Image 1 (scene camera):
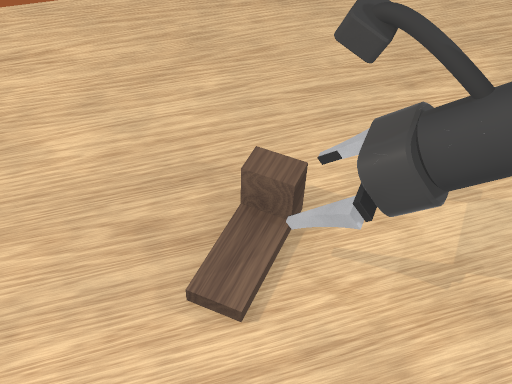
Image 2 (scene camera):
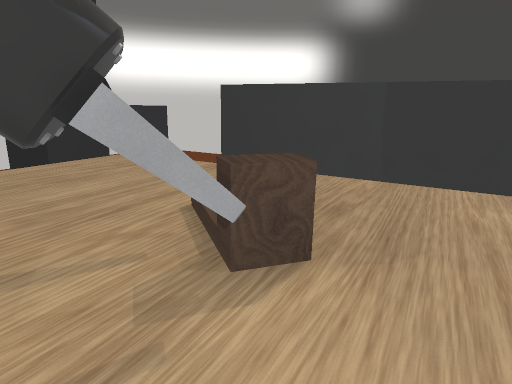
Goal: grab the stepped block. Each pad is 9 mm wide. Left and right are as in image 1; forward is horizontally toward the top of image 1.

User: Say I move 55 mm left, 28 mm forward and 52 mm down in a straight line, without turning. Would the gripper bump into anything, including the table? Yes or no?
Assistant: Yes
